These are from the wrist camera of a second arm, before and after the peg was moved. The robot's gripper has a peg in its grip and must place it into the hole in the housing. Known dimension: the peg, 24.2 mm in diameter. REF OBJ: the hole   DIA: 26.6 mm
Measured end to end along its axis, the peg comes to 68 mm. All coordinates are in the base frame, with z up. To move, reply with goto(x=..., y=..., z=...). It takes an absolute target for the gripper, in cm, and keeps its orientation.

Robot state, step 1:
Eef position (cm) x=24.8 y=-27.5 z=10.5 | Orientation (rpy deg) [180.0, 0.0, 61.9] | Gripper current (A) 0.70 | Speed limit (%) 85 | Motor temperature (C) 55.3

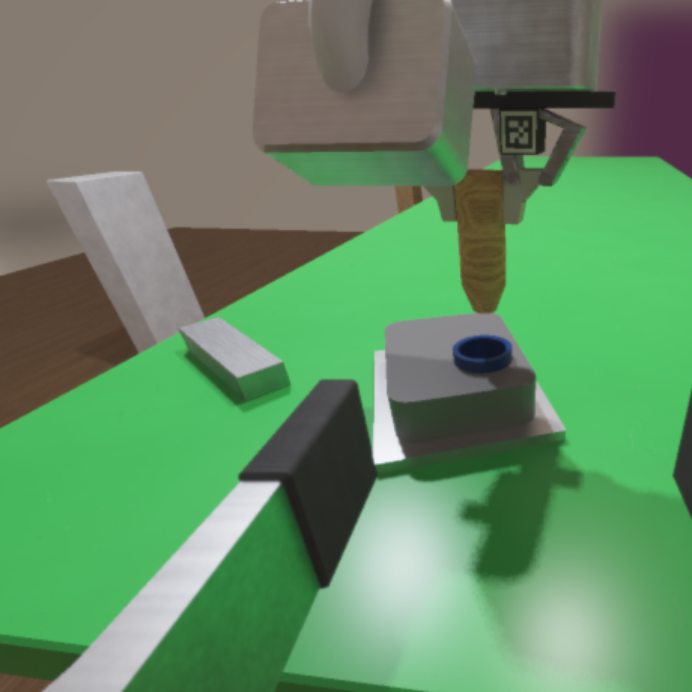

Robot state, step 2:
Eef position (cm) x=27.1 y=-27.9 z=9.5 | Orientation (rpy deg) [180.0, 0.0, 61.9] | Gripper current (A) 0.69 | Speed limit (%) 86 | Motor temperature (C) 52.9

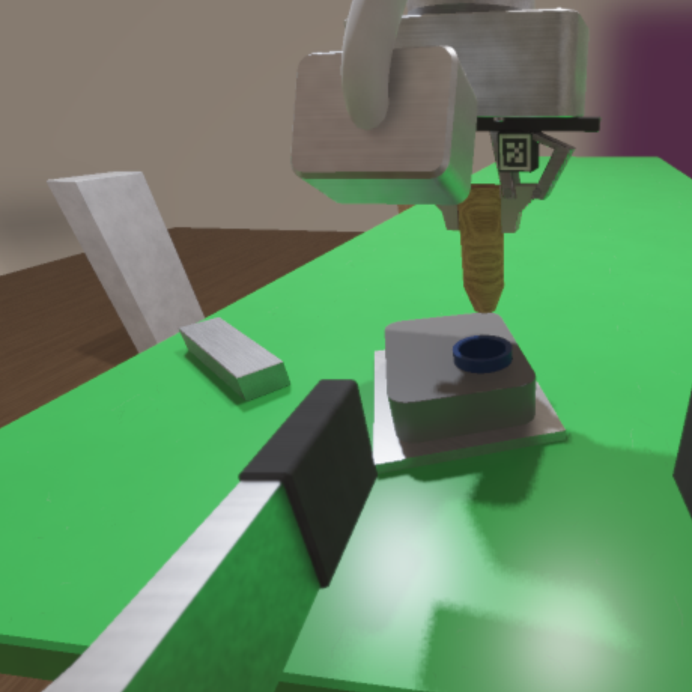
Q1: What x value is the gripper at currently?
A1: 27.1 cm

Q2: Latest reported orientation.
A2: [180.0, 0.0, 61.9]
